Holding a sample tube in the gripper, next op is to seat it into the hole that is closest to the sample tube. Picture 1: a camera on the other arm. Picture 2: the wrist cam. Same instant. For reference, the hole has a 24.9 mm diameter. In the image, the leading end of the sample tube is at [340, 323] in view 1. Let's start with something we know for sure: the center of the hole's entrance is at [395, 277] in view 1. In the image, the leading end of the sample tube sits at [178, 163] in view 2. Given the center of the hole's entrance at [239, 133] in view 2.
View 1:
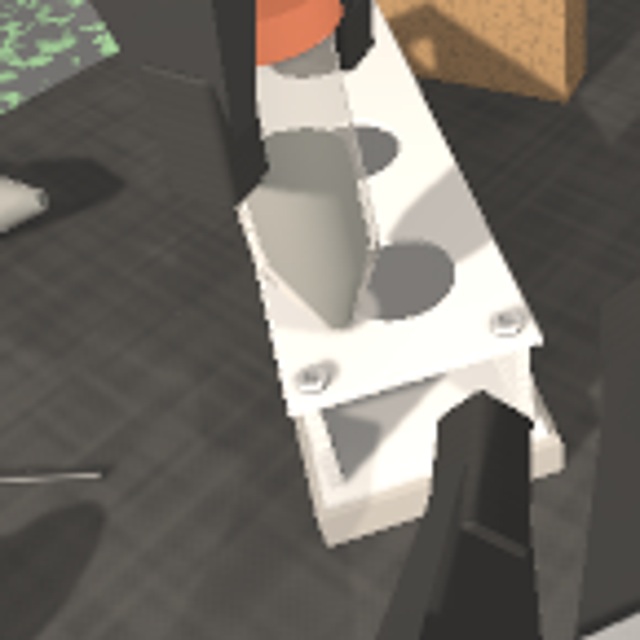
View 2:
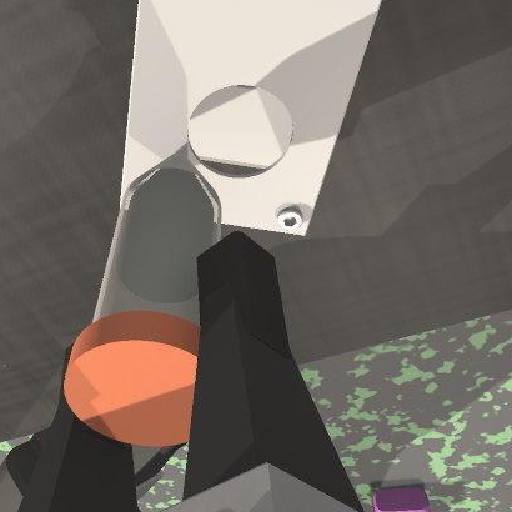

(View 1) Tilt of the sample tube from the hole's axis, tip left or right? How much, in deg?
0.4° right

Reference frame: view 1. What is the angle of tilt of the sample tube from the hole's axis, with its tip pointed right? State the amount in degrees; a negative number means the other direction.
0.4

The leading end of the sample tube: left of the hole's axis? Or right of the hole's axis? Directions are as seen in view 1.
Left

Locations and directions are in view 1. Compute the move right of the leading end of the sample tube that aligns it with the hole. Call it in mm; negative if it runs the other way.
13

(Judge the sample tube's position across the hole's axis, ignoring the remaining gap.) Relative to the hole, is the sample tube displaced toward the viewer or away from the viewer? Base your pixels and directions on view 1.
Toward the viewer

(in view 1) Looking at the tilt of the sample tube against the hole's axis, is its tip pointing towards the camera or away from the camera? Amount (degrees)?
0.5° towards

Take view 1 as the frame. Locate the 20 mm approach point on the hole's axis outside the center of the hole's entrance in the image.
[380, 204]

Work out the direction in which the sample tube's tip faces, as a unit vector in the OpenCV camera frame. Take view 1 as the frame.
[0.03, 0.69, 0.72]

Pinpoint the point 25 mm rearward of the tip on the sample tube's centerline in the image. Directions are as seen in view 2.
[169, 224]

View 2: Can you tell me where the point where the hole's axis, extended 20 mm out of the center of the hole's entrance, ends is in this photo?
[239, 180]

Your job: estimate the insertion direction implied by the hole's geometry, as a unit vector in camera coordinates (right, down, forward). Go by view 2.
[0.09, -0.65, 0.76]

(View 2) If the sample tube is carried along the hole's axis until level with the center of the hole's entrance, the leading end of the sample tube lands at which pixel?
[178, 160]

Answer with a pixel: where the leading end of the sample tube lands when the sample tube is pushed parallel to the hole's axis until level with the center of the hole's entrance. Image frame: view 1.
[342, 327]
